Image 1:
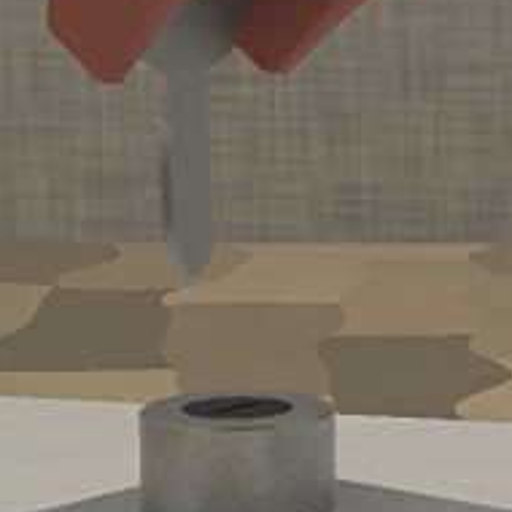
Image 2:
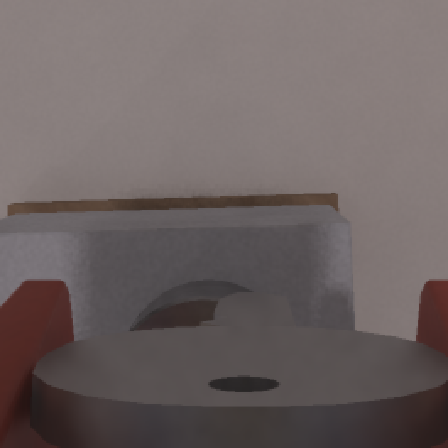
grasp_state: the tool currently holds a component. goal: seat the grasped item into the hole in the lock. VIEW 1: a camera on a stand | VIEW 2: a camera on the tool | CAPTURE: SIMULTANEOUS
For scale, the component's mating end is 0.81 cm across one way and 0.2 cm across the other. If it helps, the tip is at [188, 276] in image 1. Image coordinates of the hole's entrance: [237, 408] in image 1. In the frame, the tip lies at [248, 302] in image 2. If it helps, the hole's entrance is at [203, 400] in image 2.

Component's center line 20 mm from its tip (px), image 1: [179, 123]
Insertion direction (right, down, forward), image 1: [-0.02, 0.98, 0.18]
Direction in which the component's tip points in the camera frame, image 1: [0.02, 0.99, 0.15]
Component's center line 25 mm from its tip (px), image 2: [246, 342]
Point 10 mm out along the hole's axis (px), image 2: [198, 426]
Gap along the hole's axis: 14.9 mm
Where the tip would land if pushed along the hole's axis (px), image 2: [248, 280]
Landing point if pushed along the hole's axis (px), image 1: [190, 387]
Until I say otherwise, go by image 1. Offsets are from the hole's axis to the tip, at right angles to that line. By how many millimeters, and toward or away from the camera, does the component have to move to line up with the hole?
14.0 mm toward the camera.
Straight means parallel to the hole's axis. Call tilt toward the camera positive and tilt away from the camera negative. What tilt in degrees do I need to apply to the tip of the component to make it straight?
-2.1°
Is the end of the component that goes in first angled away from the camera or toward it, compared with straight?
toward
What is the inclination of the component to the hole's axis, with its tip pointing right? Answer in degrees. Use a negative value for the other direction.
2.0
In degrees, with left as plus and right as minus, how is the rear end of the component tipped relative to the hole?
+2.0°
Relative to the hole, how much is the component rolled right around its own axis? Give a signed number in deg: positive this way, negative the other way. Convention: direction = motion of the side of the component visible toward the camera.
-1.7
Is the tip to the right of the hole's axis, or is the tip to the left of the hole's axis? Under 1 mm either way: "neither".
Left
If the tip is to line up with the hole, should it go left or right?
Right
